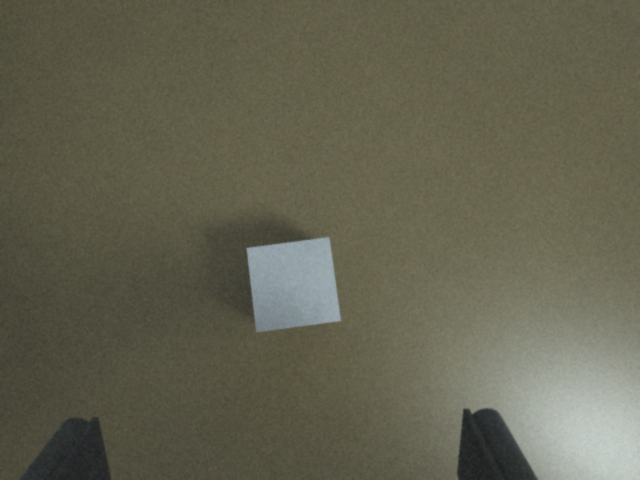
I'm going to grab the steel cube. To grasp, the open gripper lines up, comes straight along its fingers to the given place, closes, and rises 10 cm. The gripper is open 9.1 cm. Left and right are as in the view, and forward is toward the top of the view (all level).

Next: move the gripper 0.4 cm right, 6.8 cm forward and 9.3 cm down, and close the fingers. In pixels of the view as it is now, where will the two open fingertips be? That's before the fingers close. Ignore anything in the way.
(214, 234) and (402, 230)

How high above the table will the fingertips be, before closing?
1.8 cm

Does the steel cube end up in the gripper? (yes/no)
yes
